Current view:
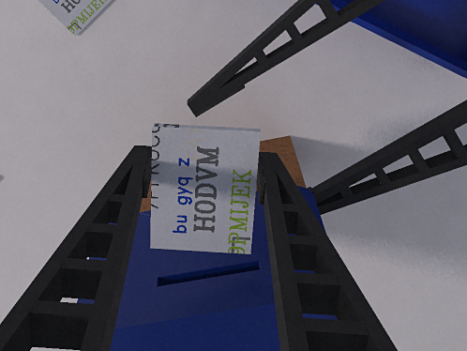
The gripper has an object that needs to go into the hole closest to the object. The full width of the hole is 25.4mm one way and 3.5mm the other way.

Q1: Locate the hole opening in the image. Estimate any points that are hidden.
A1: [208, 273]
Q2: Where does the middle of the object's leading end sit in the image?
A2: [200, 249]
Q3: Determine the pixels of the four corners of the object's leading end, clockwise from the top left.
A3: [151, 243], [250, 249], [250, 254], [150, 248]
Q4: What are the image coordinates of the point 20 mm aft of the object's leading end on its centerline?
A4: [203, 175]
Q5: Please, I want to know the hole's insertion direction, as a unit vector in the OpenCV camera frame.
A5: [0.22, 0.92, 0.33]
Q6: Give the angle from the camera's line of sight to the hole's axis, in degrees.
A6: 54
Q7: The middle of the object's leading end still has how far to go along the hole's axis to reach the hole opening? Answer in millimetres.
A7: 8.0 mm
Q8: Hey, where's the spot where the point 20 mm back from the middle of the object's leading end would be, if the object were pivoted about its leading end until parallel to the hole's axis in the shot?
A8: [182, 176]
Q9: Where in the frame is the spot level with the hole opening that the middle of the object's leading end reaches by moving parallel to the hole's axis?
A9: [207, 276]
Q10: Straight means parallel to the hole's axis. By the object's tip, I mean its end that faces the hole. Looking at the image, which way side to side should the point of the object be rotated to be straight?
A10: Right
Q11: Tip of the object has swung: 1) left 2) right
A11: 1
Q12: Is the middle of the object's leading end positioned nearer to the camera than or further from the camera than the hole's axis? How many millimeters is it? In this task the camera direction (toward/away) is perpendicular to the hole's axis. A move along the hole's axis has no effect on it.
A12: 1.2 mm nearer
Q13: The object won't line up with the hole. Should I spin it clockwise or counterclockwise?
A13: Spin it 2° counterclockwise.
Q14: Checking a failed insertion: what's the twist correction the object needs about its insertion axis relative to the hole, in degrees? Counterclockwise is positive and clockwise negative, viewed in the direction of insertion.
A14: 2°
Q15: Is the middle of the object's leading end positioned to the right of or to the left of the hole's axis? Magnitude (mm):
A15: 0.4 mm left
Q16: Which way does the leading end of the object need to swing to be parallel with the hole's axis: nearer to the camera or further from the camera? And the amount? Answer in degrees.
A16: 2 degrees nearer
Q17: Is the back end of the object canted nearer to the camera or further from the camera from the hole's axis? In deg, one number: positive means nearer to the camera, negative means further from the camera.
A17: 2
